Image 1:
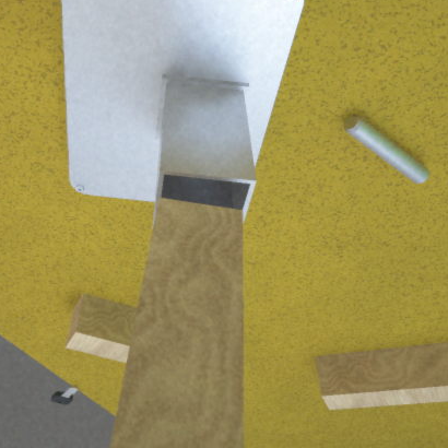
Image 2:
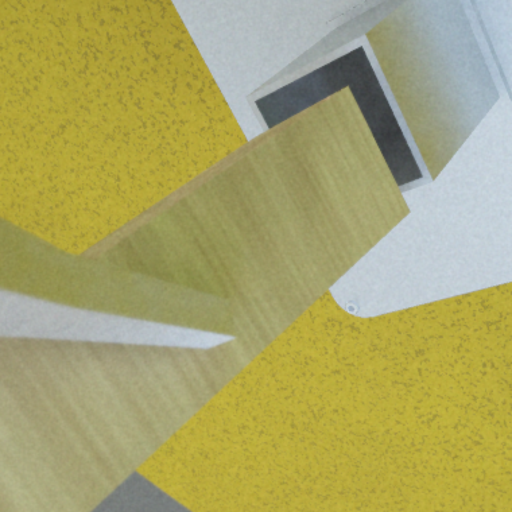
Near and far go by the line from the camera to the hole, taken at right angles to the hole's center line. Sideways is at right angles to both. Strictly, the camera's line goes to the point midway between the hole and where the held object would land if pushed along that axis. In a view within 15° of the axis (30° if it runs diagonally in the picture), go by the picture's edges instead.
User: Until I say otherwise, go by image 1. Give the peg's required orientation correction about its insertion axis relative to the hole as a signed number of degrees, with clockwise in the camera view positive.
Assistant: 3°
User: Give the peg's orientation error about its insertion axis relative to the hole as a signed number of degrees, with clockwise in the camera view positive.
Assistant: -3°
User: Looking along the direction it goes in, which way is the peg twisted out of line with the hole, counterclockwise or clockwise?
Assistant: It's twisted 3° counterclockwise out of line.
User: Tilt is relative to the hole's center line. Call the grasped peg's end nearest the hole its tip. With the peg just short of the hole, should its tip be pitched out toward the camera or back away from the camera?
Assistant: Out toward the camera
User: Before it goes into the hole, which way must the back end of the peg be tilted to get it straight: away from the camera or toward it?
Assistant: The back end must be tilted 4° away from the camera.
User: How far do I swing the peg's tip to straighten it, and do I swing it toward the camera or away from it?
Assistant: 4°, toward the camera
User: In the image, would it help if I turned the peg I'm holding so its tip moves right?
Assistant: No
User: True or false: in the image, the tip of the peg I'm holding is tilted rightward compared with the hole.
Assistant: True
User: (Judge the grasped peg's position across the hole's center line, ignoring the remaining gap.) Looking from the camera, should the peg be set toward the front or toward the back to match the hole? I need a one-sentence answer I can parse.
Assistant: It should be set toward the front.
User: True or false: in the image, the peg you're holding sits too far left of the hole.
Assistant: True
